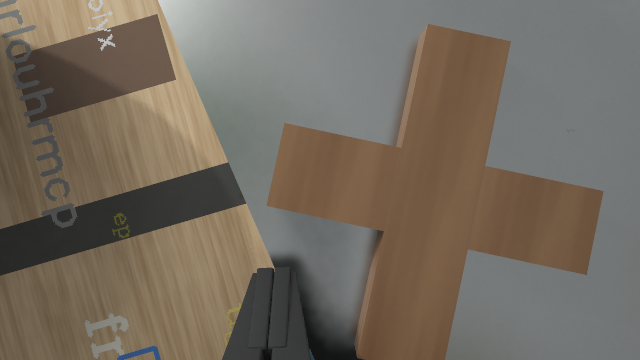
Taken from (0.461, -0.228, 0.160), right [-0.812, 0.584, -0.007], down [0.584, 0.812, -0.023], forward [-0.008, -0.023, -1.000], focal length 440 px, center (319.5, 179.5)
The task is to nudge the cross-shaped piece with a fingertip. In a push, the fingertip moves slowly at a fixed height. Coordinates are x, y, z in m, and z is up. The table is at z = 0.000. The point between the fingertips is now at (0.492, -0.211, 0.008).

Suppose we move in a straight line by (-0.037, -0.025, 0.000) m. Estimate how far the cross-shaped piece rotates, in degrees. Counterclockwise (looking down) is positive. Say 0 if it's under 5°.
-21

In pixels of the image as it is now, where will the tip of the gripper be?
(322, 160)

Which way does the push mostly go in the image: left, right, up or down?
up

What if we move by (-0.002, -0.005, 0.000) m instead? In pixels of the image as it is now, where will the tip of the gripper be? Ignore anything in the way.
(271, 268)
